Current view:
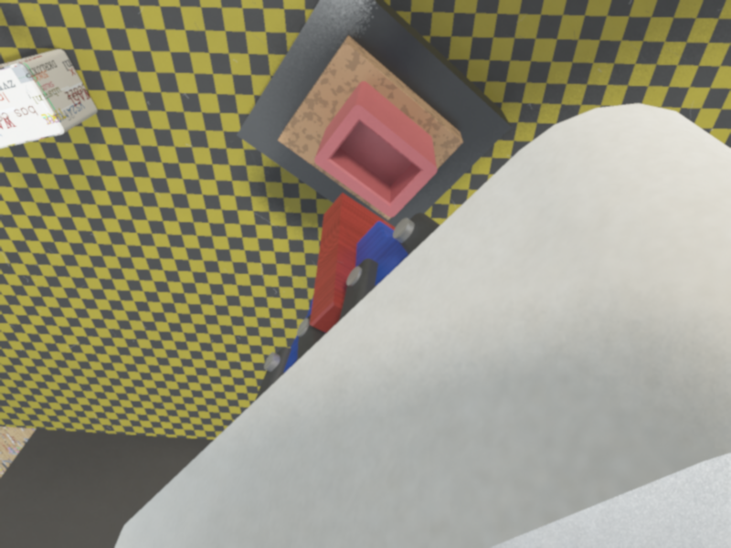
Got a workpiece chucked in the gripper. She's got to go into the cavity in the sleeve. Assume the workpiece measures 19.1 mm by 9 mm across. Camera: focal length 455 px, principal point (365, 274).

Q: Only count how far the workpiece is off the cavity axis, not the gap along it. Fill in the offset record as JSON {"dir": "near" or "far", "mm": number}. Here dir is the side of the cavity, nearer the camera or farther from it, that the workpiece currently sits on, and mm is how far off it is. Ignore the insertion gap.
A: {"dir": "far", "mm": 3}
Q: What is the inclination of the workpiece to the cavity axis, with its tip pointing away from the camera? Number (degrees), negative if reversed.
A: -3.3
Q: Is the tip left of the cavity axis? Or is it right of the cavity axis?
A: Left
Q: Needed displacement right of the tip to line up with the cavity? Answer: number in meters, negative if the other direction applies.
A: 0.003
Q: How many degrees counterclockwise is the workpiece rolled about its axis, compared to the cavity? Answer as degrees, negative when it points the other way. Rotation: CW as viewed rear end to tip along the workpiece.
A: 0.0
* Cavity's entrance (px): (375, 165)
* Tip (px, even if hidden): (360, 219)
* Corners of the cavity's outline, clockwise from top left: (359, 121), (421, 171), (390, 204), (329, 159)
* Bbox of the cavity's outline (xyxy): [329, 121, 421, 204]
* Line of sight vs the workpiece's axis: 34.0 degrees
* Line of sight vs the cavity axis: 23.8 degrees
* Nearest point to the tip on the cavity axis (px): (371, 210)
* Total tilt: 4.8 degrees
